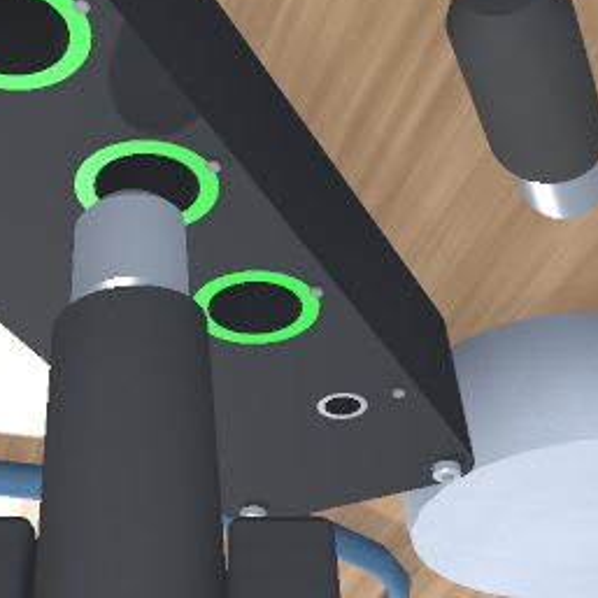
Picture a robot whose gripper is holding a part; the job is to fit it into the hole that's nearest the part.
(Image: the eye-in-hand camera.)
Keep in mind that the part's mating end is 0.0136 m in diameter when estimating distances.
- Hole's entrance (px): (146, 187)
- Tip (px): (130, 213)
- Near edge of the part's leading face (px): (131, 189)
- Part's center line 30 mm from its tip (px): (131, 502)
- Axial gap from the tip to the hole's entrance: 5.7 mm
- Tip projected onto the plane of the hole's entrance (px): (133, 172)
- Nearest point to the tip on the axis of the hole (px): (144, 228)
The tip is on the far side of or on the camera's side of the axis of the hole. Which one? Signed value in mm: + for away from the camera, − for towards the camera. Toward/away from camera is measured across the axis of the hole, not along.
-3.0
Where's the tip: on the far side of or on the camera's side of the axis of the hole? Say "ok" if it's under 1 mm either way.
Camera's side
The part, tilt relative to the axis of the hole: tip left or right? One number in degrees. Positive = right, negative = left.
-5
